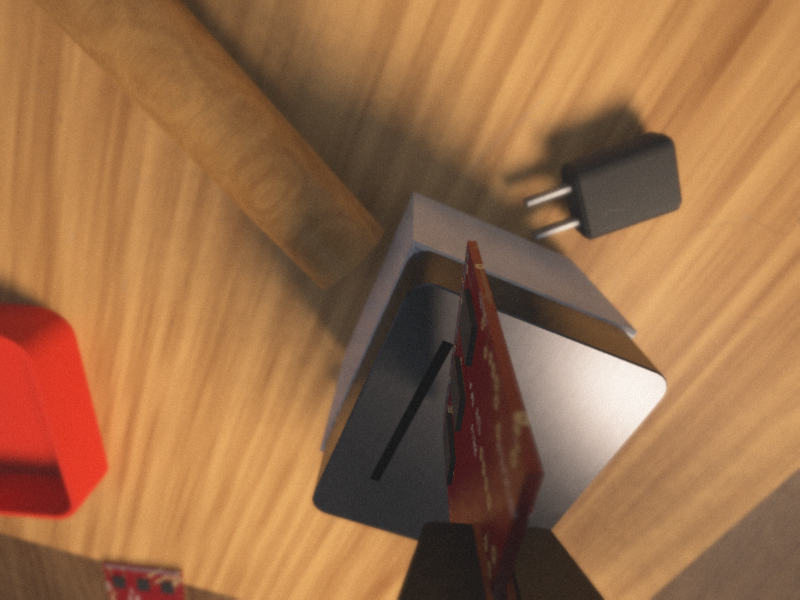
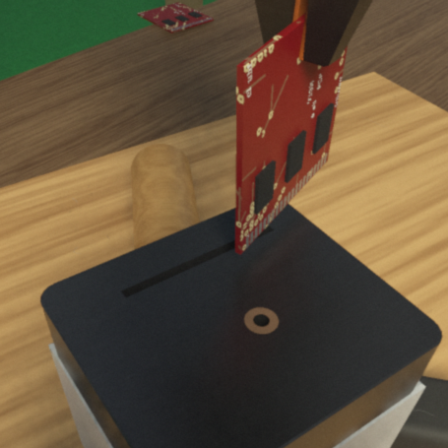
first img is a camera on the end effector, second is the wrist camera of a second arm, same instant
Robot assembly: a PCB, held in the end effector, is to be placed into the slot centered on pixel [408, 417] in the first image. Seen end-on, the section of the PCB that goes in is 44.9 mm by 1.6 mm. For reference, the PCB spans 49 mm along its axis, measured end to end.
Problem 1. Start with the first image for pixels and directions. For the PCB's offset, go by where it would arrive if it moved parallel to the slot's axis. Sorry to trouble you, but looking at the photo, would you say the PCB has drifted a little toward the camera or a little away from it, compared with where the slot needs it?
toward

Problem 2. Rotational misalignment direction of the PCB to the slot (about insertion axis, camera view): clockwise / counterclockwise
counterclockwise

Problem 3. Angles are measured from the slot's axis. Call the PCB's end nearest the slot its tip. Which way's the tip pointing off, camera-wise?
Toward the camera.

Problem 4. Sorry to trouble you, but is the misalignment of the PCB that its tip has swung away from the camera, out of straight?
No

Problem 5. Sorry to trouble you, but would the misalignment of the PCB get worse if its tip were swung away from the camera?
No

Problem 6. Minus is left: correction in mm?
-11.9 mm

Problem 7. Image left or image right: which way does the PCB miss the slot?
Image right

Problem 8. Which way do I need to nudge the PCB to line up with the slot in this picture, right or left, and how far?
Left, 11.9 mm
